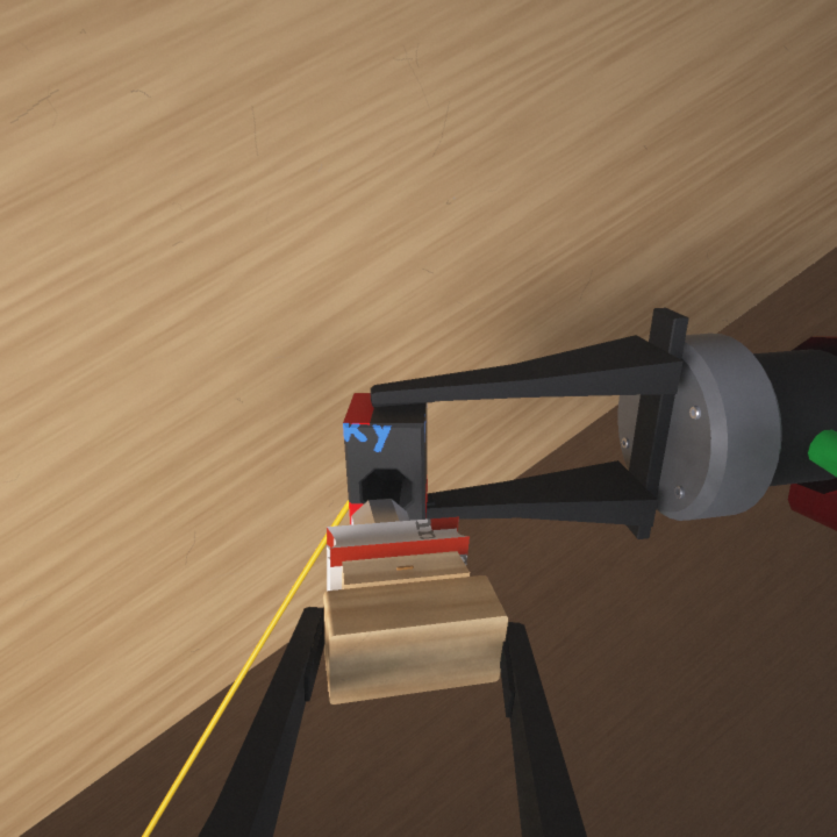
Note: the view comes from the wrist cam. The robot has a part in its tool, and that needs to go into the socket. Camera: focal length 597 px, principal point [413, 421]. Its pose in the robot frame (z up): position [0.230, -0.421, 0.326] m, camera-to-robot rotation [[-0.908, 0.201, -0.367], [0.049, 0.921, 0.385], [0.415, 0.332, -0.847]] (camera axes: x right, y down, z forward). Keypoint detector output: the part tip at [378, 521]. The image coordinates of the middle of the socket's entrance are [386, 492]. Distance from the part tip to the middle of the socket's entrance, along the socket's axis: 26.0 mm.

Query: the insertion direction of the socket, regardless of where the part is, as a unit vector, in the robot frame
[-0.46, -0.03, -0.89]
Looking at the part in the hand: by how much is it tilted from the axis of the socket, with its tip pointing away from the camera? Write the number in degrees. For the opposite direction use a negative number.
+2.9
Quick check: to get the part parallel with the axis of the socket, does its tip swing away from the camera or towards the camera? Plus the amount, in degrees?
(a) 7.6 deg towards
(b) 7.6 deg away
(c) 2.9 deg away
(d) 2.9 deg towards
d
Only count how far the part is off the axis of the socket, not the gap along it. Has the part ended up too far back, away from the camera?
No
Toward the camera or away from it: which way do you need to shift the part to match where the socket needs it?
Away
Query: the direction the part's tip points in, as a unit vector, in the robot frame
[-0.21, -0.04, -0.98]
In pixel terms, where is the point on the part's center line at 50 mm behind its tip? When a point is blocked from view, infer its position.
[412, 636]
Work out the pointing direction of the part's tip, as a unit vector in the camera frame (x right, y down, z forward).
[-0.21, -0.41, 0.89]
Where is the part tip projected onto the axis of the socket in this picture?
[379, 534]
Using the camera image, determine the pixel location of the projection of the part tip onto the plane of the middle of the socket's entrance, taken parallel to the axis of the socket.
[386, 480]
